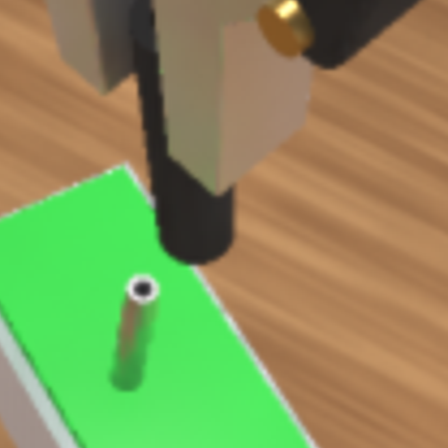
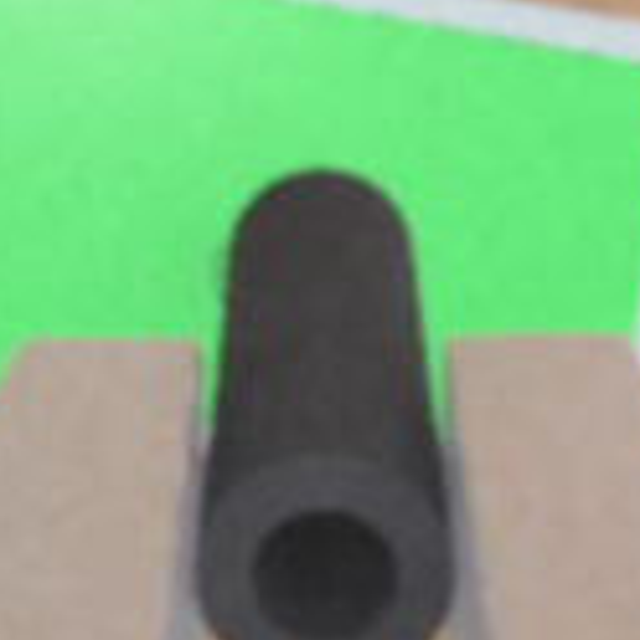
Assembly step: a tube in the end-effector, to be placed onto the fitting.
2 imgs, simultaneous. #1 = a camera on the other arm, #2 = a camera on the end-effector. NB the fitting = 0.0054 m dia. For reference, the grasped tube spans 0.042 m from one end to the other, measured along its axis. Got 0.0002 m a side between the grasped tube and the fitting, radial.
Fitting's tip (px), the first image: [143, 288]
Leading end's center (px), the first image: [196, 232]
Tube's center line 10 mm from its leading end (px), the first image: [192, 190]
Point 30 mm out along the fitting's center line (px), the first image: [168, 155]
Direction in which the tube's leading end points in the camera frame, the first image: [0.12, 0.40, 0.91]
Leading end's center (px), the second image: [321, 254]
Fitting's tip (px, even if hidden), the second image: [277, 340]
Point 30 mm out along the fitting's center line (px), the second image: [328, 456]
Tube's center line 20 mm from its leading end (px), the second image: [322, 380]
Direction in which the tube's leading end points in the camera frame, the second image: [0.00, -0.25, 0.97]
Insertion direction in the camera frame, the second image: [-0.09, -0.10, 0.99]
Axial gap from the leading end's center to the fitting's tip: 9.7 mm
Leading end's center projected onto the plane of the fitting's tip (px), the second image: [305, 229]
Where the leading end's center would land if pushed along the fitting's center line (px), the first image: [186, 271]
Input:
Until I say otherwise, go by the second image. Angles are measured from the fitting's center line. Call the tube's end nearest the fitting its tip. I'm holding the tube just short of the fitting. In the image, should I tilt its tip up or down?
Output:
Down
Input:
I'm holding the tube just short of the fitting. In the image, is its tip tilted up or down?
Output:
Up
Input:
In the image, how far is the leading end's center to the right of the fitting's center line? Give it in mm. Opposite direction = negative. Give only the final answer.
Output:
1.6
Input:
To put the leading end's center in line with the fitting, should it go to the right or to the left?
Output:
Left
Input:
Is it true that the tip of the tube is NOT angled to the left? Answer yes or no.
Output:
yes
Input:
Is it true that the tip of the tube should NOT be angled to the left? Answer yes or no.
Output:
no
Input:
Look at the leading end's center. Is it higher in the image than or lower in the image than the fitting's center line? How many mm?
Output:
6.6 mm higher
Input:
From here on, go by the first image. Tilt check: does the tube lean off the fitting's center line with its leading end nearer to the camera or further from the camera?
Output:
Further
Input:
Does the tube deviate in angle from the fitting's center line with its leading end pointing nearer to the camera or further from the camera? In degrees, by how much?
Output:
4° further
